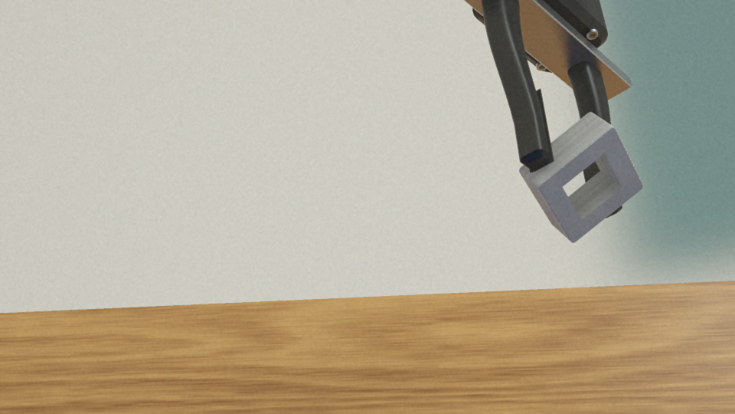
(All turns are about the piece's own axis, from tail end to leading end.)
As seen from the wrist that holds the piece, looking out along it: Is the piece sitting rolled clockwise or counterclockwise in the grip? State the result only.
counterclockwise
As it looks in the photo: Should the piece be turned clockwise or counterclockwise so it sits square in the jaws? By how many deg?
17.9° counterclockwise
